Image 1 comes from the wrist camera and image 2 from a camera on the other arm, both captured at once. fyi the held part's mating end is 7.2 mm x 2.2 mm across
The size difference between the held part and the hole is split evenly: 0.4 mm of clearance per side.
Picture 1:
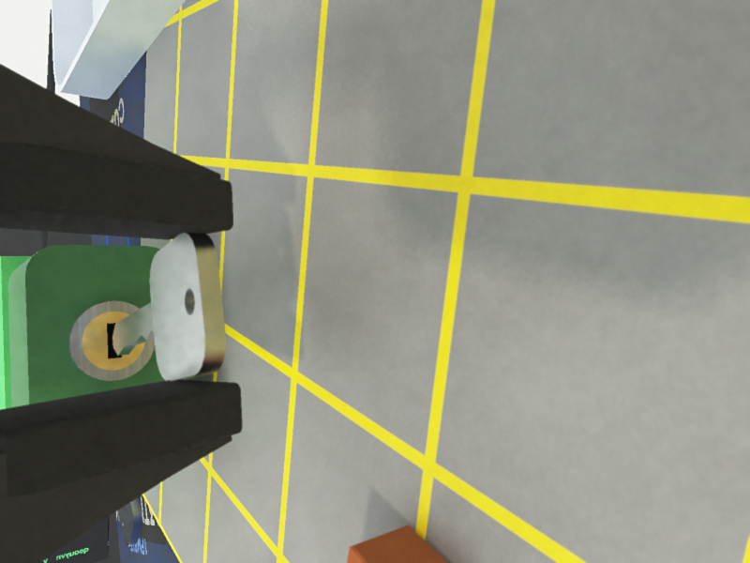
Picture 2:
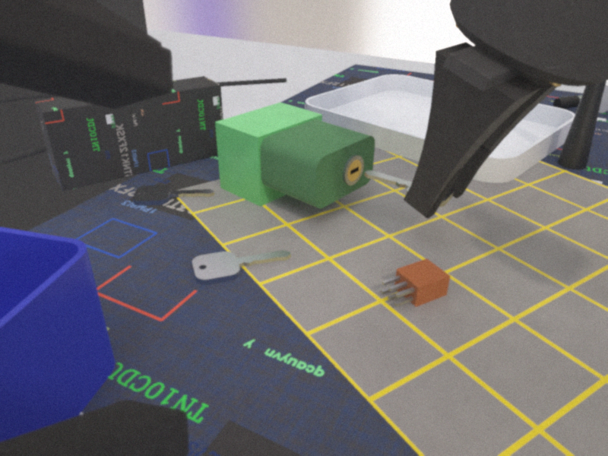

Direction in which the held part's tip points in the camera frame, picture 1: [-0.62, 0.22, 0.76]
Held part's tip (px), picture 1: [118, 341]
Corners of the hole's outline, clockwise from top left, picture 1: [106, 323], [120, 322], [121, 357], [108, 358]
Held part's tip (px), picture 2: [365, 173]
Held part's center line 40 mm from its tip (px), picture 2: [431, 193]
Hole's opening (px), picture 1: [114, 340]
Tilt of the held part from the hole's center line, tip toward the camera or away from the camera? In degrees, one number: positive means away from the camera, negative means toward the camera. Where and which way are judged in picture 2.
-9.2
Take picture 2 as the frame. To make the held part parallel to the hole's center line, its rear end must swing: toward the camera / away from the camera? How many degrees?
Toward, 9.2 degrees
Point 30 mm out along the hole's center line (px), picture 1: [152, 345]
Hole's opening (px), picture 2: [354, 170]
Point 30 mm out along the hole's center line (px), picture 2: [398, 186]
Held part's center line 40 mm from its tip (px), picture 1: [186, 308]
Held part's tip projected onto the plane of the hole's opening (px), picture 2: [354, 169]
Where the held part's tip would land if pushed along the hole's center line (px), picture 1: [110, 340]
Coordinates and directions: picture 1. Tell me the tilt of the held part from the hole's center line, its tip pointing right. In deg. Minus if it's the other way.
-1.6
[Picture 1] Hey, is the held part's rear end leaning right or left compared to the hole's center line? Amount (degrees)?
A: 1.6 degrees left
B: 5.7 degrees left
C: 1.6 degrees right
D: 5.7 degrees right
C
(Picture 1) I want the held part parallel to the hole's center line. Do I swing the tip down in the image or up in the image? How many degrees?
Up, 9.4 degrees
